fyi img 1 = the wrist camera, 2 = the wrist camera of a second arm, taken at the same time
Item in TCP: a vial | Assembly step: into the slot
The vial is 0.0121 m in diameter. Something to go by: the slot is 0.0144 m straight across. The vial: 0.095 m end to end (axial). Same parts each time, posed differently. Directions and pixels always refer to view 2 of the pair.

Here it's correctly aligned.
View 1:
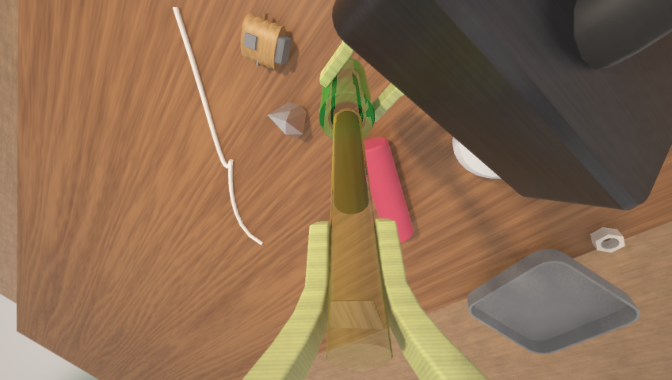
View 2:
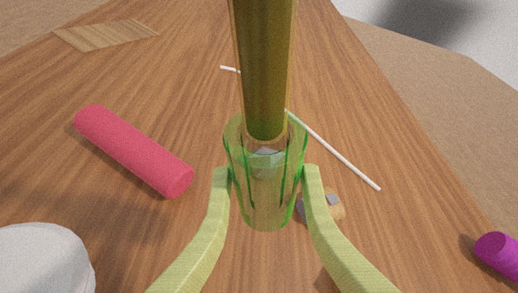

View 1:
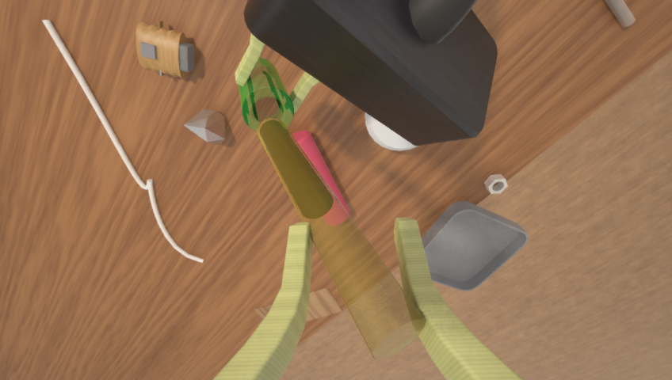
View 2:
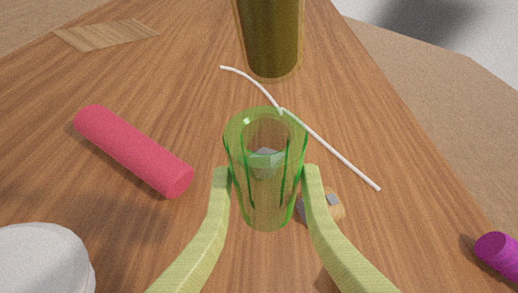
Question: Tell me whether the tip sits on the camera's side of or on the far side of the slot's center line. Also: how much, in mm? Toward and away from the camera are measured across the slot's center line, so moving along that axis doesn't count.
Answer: 0.1 mm to the camera's side
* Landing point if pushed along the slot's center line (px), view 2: [272, 132]
